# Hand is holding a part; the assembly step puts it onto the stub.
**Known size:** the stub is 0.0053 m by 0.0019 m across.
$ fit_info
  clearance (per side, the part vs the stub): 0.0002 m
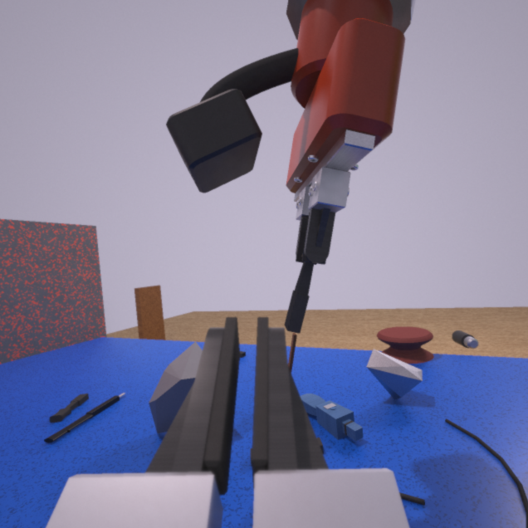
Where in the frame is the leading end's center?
(291, 329)
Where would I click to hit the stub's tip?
(294, 333)
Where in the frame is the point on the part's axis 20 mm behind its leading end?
(300, 293)
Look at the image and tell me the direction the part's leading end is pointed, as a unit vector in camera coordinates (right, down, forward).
[-0.24, 0.97, 0.05]
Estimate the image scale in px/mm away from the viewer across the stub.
0.3
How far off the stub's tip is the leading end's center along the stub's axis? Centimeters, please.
0.7 cm
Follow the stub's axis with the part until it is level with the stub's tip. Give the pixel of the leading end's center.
(289, 341)
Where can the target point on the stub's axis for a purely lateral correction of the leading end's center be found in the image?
(296, 322)
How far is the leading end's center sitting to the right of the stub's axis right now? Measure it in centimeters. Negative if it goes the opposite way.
-0.2
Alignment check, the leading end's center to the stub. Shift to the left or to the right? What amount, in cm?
0.2 cm right
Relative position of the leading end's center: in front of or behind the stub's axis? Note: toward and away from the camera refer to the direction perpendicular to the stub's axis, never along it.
in front
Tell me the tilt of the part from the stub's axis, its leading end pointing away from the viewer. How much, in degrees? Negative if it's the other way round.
4.1
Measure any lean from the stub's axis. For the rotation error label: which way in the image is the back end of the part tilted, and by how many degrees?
Right, 5.6°
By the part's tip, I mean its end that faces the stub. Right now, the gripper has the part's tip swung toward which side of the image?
Left
